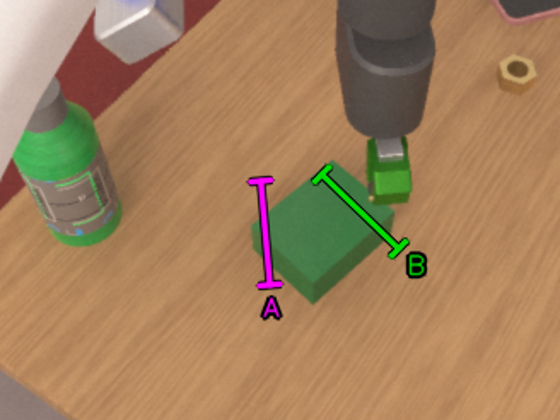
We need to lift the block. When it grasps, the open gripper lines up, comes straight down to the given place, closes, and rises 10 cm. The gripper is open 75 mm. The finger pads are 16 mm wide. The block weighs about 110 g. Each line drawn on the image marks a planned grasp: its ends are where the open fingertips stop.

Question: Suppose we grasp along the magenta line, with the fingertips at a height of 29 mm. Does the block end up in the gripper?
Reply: No.
